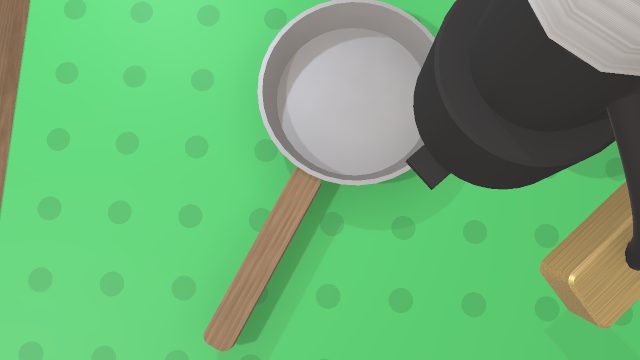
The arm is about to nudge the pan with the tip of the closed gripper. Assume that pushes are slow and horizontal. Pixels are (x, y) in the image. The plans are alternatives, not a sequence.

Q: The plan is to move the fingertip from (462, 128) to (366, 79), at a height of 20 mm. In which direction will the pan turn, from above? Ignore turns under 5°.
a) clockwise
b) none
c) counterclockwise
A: c

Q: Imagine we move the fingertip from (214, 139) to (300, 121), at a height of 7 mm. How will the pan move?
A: It slides along with almost no turn.

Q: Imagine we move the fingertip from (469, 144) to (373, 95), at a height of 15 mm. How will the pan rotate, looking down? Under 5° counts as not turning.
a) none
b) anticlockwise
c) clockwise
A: b
